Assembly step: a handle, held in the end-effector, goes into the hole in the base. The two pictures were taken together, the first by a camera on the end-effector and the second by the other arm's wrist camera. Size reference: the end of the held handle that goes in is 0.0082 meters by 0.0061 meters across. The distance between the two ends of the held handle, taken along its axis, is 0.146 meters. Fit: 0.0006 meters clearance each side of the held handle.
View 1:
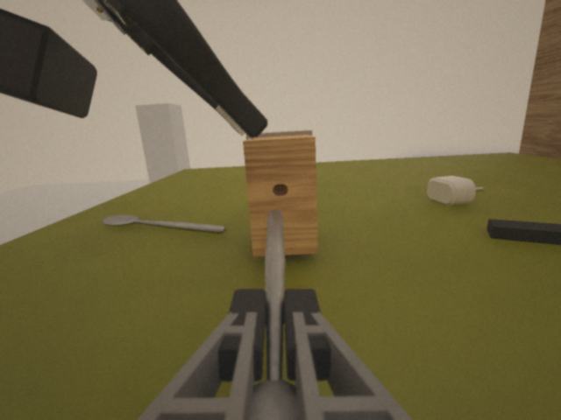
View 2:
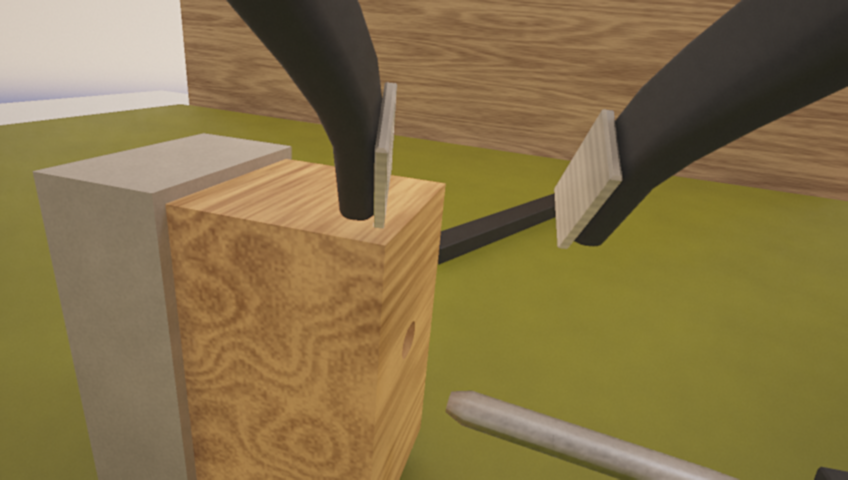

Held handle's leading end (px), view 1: x=275, y=212
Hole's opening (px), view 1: x=280, y=190
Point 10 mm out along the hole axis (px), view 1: x=280, y=193
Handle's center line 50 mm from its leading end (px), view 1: x=275, y=259
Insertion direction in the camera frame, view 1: [0.00, -0.28, 0.96]
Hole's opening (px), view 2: x=408, y=339
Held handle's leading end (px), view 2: x=448, y=401
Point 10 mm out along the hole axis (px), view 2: x=454, y=350
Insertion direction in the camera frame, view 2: [-0.96, -0.18, 0.22]
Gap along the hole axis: 10.7 mm
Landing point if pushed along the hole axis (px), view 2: x=400, y=389
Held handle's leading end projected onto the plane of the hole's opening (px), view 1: x=275, y=207
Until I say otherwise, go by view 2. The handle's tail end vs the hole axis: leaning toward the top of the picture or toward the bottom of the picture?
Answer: Down
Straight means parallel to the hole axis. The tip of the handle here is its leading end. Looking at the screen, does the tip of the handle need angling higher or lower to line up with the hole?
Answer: Lower
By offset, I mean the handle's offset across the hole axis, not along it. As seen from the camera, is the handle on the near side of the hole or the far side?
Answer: far
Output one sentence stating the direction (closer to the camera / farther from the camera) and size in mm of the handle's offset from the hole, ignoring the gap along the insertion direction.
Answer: The handle is 3.4 mm farther from the camera.
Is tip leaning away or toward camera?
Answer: toward
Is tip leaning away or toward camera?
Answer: toward
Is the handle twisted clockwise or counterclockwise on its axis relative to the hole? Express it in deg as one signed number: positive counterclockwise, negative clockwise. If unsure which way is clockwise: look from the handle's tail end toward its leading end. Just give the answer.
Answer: -4
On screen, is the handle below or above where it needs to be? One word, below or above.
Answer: below
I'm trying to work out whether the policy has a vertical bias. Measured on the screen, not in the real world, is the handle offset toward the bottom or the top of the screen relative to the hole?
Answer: Bottom
